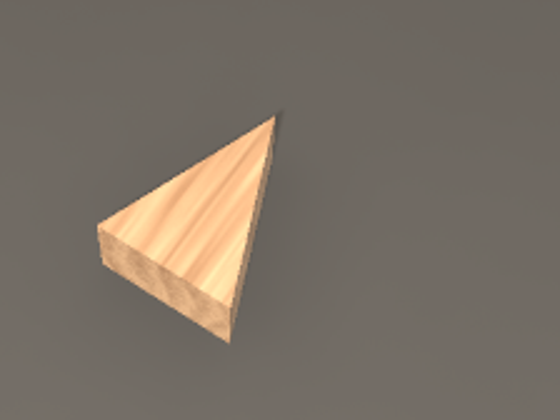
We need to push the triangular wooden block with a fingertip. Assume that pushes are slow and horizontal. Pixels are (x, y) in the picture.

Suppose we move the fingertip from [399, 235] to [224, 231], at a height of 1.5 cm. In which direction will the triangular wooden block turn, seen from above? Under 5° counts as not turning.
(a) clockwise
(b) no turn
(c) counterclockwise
b
